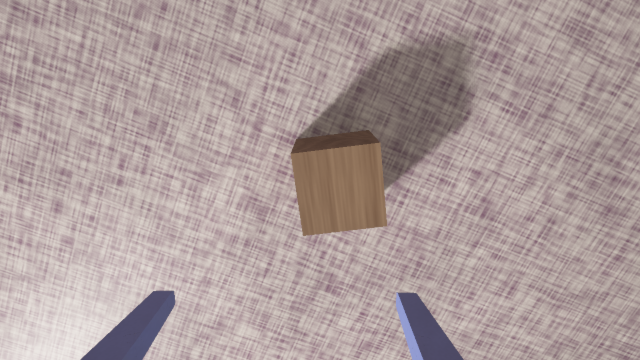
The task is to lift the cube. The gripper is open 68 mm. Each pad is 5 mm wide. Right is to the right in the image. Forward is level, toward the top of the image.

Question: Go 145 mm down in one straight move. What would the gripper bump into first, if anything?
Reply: The cube
